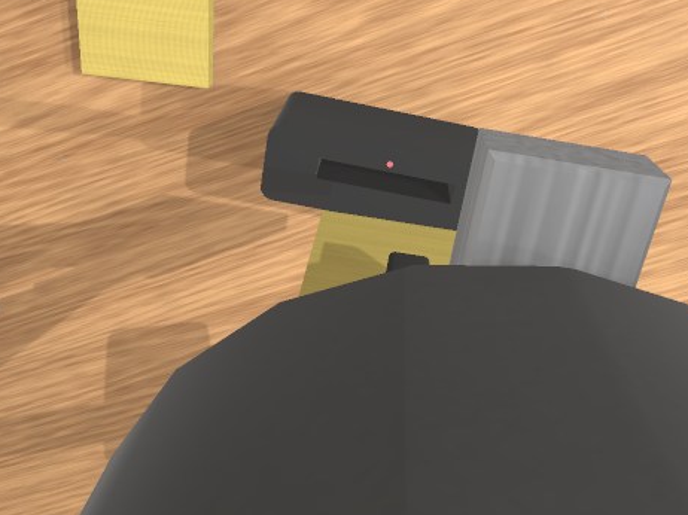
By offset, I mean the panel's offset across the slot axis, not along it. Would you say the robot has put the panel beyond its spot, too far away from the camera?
Yes

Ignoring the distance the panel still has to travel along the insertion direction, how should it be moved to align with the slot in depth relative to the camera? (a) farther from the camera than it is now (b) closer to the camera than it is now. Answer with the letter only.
b

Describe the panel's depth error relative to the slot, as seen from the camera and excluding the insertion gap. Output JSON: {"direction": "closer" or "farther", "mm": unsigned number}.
{"direction": "farther", "mm": 1.0}

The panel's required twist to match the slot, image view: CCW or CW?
CW

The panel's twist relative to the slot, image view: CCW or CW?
CCW

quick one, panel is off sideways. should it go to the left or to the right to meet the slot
to the left
